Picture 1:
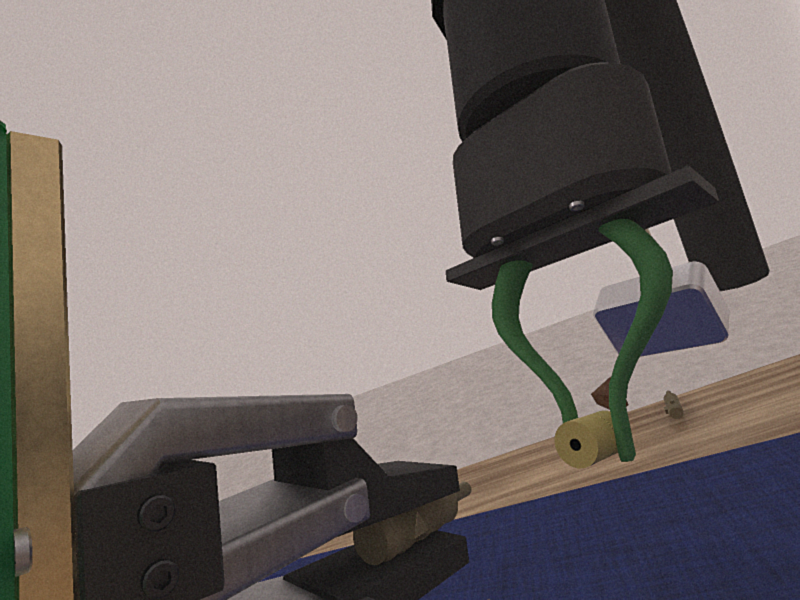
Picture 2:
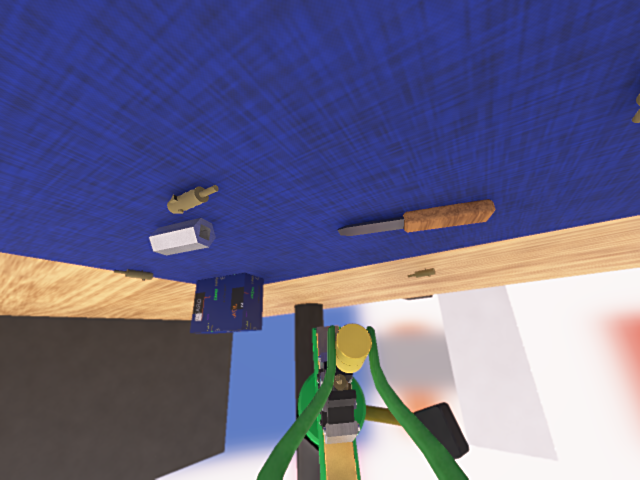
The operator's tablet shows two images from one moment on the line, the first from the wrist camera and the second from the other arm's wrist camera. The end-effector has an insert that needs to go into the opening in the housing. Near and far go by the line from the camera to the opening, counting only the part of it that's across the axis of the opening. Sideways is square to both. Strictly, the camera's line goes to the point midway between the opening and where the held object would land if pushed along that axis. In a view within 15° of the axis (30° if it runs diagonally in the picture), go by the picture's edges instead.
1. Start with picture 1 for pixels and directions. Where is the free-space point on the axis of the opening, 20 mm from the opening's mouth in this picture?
(542, 458)
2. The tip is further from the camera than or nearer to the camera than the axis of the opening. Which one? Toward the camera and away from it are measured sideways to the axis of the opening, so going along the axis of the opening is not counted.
further
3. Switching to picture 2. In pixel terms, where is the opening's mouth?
(348, 356)
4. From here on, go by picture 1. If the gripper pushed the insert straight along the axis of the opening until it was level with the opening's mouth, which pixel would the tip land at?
(569, 447)
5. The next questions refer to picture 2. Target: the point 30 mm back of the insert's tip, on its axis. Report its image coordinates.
(342, 386)
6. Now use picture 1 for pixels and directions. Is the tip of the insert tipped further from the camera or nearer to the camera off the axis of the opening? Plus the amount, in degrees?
further, 10°
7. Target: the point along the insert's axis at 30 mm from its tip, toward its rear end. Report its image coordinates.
(394, 527)
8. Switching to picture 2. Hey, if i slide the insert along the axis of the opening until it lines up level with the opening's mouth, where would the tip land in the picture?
(343, 355)
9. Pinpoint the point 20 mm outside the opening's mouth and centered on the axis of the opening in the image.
(345, 366)
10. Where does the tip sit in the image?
(337, 378)
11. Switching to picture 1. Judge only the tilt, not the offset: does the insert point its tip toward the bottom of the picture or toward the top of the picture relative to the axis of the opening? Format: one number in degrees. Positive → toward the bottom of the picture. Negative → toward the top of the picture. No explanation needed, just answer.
-4
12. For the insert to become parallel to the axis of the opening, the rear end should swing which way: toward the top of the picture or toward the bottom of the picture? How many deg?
up, 4°
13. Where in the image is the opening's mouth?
(575, 444)
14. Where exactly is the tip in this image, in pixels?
(465, 488)
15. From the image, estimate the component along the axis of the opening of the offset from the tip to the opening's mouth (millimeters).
53 mm
